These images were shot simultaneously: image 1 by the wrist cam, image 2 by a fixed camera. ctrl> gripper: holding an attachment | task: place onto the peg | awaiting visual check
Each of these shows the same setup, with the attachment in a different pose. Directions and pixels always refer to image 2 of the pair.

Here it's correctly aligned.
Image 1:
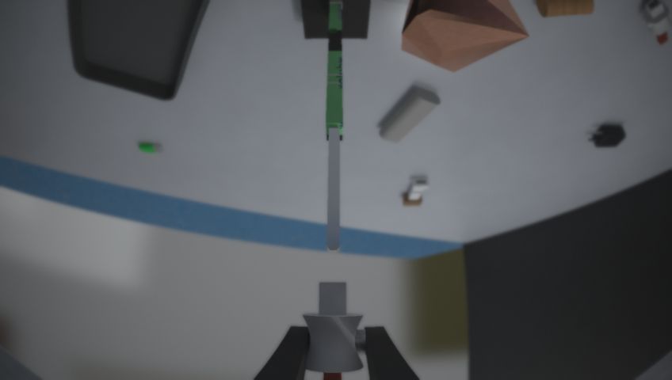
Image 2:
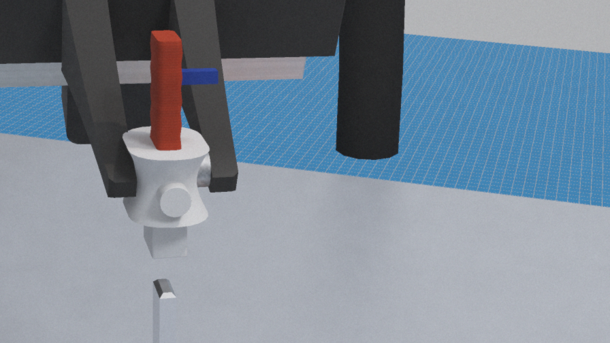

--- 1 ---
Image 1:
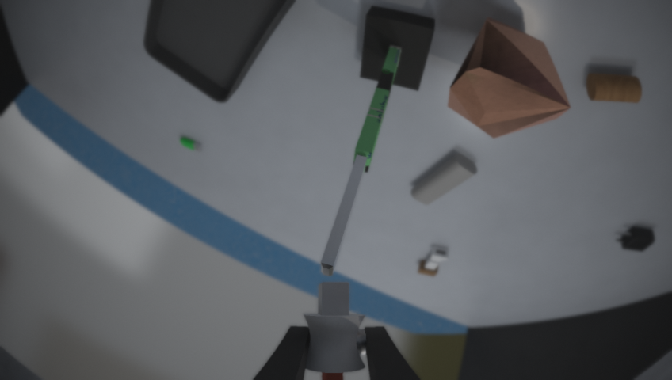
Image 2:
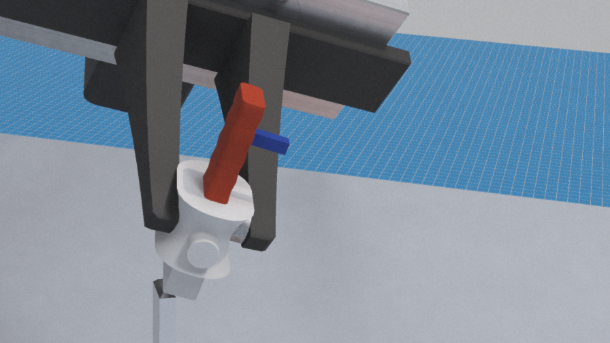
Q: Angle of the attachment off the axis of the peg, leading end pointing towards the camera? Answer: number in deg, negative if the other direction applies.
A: -8

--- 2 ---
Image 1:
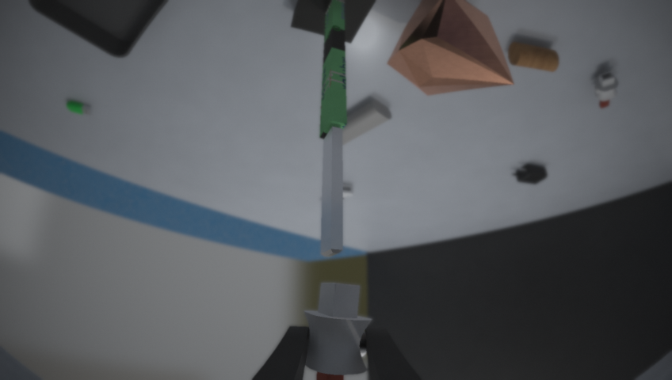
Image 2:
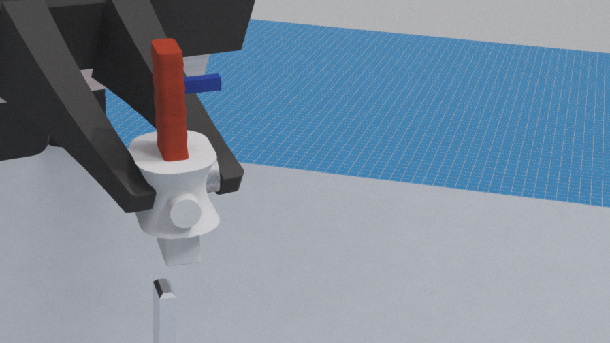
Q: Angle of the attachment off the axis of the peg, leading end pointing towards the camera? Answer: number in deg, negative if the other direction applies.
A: -4

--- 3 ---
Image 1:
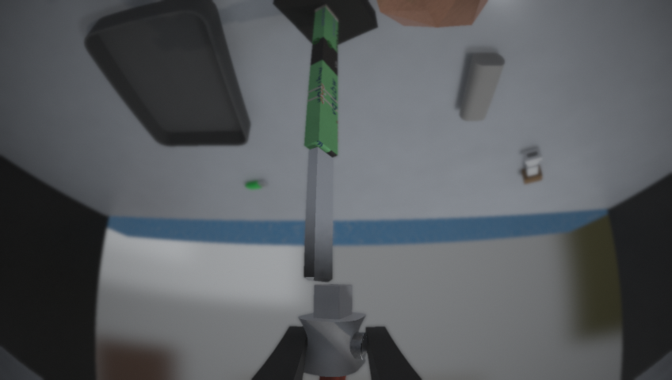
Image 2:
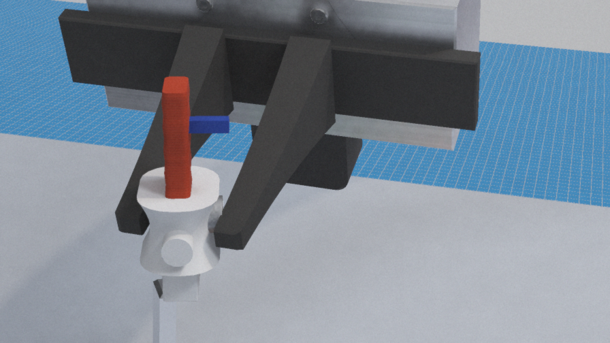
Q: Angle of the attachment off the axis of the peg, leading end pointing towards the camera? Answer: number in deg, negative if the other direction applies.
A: -4

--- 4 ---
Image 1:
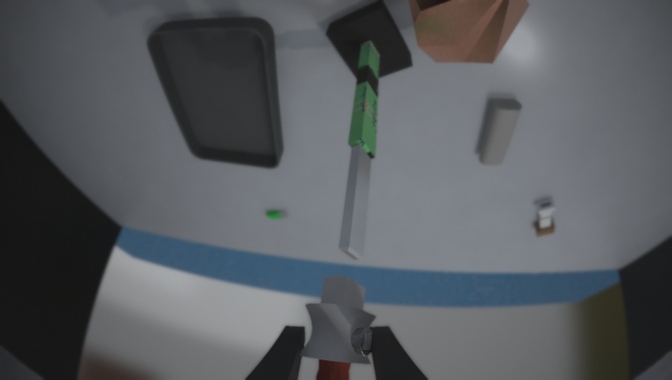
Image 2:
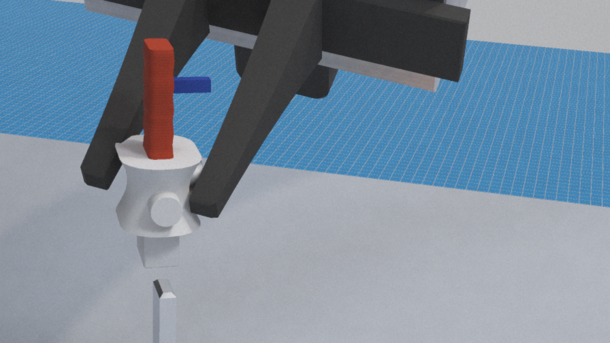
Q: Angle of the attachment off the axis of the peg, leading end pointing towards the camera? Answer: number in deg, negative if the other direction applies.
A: 0

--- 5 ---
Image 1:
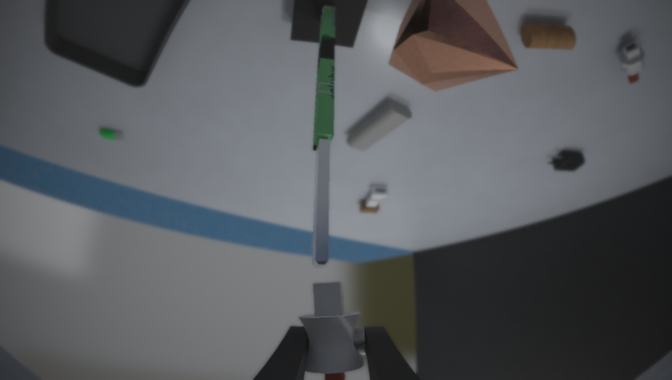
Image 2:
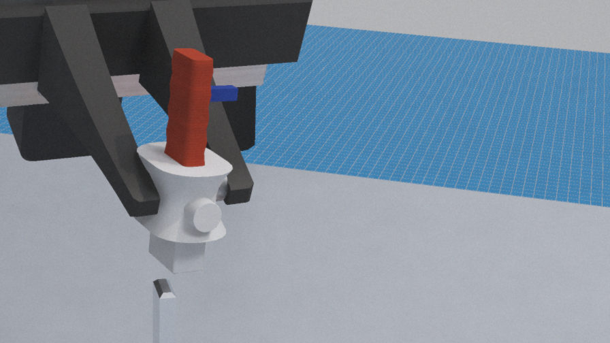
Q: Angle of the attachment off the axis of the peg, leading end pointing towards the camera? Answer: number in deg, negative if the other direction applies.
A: 1
